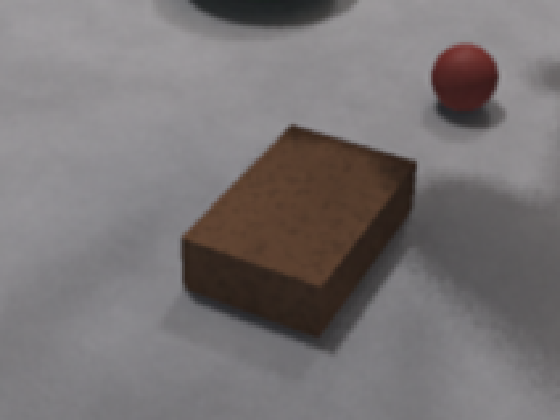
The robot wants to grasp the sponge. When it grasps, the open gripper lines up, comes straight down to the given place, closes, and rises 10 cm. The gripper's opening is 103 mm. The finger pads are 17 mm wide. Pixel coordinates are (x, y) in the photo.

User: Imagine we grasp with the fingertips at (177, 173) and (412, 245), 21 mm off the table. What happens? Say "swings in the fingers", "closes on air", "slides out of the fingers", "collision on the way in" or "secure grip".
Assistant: secure grip
